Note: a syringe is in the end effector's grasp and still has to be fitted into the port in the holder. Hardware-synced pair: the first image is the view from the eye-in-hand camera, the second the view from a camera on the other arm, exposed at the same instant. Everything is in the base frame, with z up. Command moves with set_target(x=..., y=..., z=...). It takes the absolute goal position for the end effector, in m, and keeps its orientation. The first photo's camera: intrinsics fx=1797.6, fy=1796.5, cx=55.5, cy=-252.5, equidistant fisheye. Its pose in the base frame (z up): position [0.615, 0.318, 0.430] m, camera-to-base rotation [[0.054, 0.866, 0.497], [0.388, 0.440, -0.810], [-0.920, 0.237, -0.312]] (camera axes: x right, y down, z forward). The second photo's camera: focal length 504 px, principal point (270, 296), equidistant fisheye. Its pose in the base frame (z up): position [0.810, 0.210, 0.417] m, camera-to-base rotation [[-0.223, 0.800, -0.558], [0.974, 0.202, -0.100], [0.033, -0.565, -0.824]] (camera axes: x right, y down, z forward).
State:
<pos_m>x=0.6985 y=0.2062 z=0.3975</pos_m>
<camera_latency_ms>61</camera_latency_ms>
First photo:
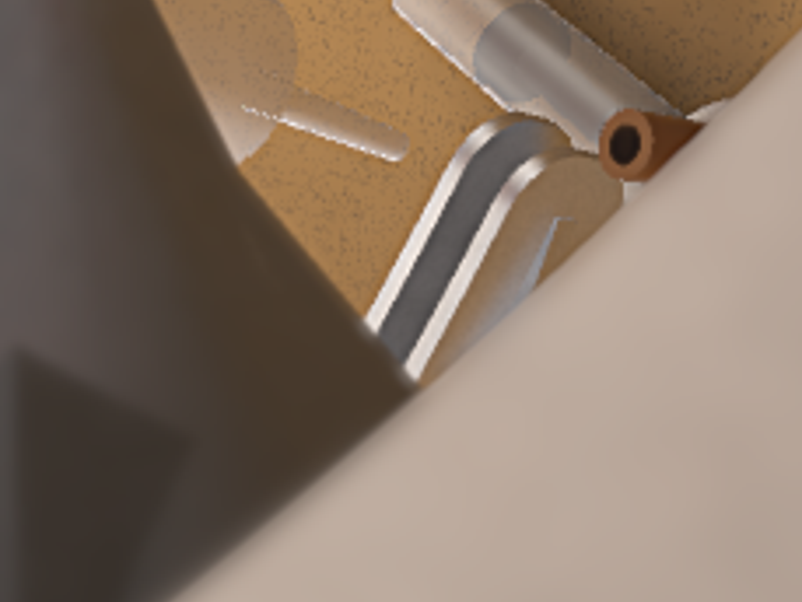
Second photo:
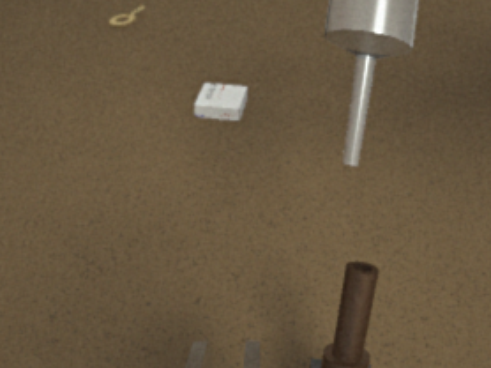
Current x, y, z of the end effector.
x=0.6985 y=0.2062 z=0.3975
